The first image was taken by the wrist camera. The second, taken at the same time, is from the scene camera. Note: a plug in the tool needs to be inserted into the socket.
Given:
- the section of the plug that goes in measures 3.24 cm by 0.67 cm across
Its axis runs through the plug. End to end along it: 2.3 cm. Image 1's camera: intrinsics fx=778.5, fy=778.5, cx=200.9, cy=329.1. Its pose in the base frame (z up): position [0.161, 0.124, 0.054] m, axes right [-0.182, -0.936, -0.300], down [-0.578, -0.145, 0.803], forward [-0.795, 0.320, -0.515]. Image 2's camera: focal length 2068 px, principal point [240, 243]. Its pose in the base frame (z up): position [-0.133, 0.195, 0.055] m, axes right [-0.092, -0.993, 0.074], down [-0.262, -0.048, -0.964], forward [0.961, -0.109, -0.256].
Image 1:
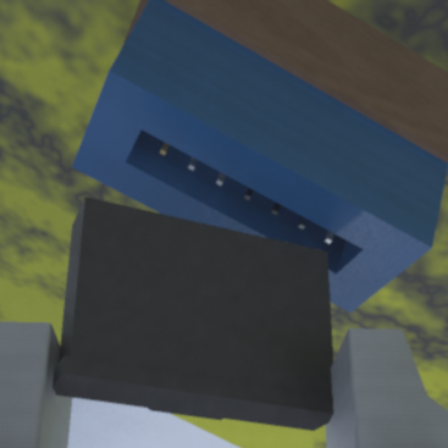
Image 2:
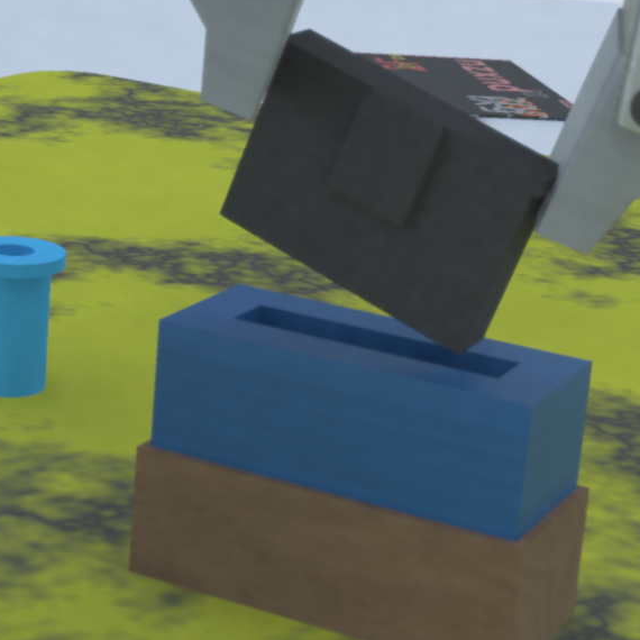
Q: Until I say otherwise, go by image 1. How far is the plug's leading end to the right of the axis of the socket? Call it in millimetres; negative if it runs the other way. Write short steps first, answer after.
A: Leading end at [203, 237], socket at [244, 205]
Gap along the axis ≈ 6.9 mm
Pushed straight in, it lands at [218, 198]
Its miss has a component of 26.6 px left
Scale that way ≈ 7.57 px/mm
Offset = 26.6 / 7.57 = 3.5 mm
=> -3.5

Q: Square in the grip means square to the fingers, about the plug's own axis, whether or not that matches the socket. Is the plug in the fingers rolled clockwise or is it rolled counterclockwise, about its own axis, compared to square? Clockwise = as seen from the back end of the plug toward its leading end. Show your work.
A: Across its leading end, its midline runs from [78, 209] to [314, 261]
Square in the fingers, that would run from [76, 234] to [329, 239]
So it's rolled about 21° clockwise
=> clockwise

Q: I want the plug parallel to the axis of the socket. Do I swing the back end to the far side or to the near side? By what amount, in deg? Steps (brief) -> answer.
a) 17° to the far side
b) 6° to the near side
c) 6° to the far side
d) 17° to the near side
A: If it were straight, the plug would be seen about 53° from end-on
It's seen about 59° from end-on
Its back end leans 59 - 53 = 6° to the far side, so its leading end points to the near side
=> b

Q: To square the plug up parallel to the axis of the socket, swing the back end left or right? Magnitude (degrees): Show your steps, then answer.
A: Leading end at [203, 237]
20 mm back along its center line: [200, 384]
If it were straight, that would be at [150, 366]
The difference has a component of 52.8 px right
At about 8.63 px/mm, that's 52.8 / 8.63 = 6.1 mm
Its back end leans asin(6.1 / 20) = 18° that way, so its leading end points left
=> 18° left
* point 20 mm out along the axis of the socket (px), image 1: [198, 327]
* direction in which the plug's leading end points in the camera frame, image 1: [0.02, -0.91, 0.41]
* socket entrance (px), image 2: [374, 340]
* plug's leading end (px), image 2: [348, 277]
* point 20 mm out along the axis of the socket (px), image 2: [390, 168]
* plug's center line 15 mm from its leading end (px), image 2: [397, 162]
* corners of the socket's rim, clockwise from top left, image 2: [232, 318], [260, 305], [521, 363], [498, 378]
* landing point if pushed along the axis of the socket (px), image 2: [343, 336]

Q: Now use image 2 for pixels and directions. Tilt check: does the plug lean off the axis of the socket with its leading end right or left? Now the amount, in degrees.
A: 16° left
